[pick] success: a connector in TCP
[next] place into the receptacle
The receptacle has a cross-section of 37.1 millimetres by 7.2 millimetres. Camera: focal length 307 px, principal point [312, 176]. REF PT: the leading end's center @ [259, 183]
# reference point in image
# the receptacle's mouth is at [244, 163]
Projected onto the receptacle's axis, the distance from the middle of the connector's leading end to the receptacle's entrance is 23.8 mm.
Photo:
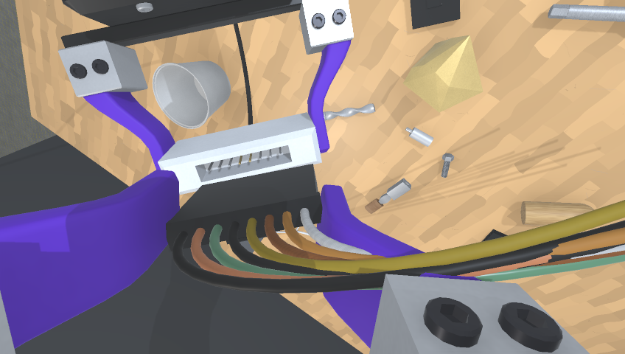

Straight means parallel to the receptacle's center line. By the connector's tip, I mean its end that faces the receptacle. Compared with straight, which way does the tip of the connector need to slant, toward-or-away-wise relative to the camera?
Toward the camera
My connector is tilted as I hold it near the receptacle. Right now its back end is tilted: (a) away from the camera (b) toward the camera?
b
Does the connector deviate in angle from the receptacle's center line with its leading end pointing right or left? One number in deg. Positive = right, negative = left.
7
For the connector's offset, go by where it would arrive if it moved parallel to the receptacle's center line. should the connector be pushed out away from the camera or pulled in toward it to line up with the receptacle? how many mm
pushed out away from the camera, 3.2 mm
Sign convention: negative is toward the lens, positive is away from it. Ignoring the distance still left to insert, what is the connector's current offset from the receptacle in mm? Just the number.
-3.2
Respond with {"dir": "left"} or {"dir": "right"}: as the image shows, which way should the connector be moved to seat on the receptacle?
{"dir": "left"}
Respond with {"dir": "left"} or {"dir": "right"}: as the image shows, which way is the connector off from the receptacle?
{"dir": "right"}
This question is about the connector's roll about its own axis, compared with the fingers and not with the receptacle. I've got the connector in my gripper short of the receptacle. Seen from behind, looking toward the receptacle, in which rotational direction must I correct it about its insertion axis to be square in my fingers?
Clockwise
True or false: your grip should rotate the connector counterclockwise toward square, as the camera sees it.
False
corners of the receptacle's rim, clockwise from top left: [194, 165], [288, 145], [292, 161], [201, 182]
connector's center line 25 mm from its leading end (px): [246, 216]
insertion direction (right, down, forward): [-0.12, -0.40, 0.91]
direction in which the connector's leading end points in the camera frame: [-0.03, -0.31, 0.95]
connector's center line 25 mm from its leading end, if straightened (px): [256, 225]
